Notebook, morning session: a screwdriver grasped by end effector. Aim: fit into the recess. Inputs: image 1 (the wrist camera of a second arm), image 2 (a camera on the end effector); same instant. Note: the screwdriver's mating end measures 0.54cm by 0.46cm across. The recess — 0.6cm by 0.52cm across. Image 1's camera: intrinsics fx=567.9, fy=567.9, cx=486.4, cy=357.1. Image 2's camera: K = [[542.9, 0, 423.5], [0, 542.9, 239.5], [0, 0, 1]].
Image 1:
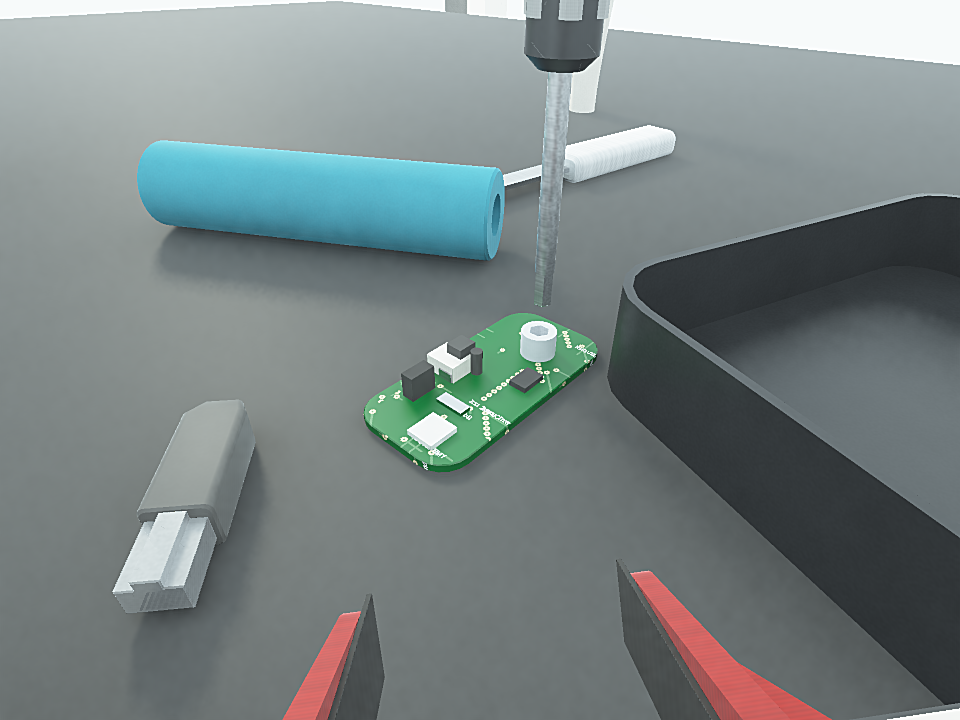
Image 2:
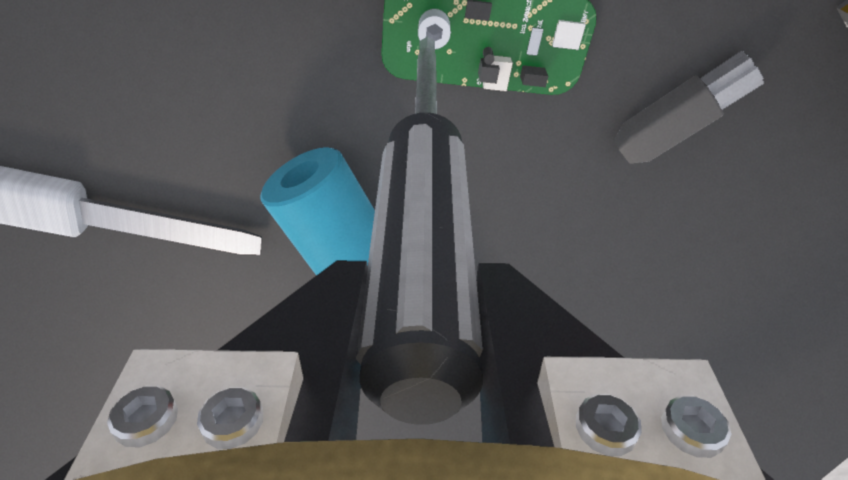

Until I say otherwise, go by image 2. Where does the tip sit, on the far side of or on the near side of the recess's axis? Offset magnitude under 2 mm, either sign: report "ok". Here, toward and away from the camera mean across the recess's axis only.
ok
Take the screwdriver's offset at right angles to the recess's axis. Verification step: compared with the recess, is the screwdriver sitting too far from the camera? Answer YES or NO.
YES
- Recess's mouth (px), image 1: (539,330)
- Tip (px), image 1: (542,302)
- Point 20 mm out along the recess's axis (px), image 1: (544,267)
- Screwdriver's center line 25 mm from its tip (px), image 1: (548,217)
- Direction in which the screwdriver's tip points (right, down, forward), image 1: [-0.01, 0.81, 0.58]
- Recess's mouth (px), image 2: (434,32)
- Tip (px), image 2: (427,44)
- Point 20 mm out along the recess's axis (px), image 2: (434,56)
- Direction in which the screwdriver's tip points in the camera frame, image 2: [0.01, -0.64, 0.77]
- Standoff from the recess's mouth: 7.8 mm
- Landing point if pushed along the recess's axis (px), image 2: (427,35)
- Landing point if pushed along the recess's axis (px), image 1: (540,326)
